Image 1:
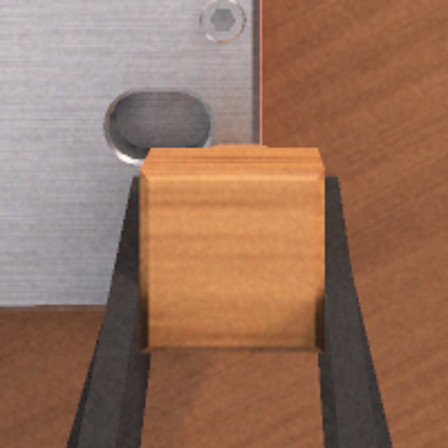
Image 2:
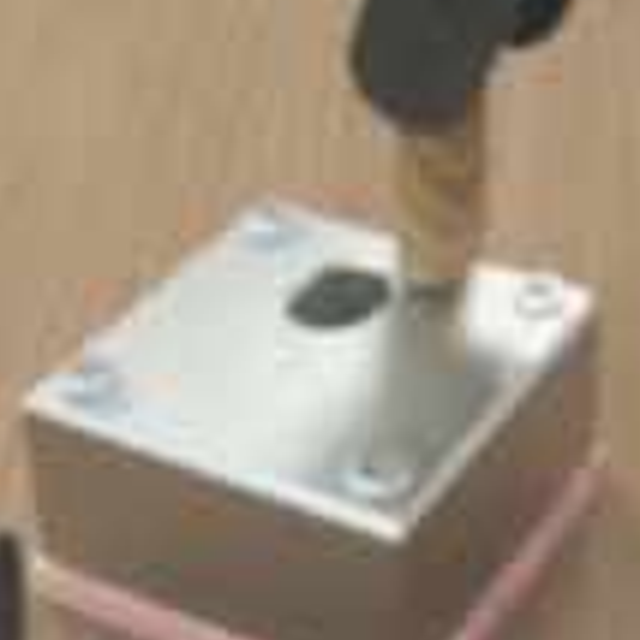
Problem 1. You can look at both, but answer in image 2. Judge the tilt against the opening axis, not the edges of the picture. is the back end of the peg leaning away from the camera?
no

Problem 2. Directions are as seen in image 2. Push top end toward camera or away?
away

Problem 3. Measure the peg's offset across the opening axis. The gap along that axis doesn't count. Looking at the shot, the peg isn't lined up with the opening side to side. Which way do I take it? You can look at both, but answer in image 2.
Left

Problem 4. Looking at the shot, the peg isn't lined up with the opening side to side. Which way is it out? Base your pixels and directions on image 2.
Right

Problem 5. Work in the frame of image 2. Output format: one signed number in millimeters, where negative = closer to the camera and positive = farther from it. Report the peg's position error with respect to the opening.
6

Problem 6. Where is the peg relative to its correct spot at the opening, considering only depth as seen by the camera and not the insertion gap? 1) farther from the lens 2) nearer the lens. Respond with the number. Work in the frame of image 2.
1
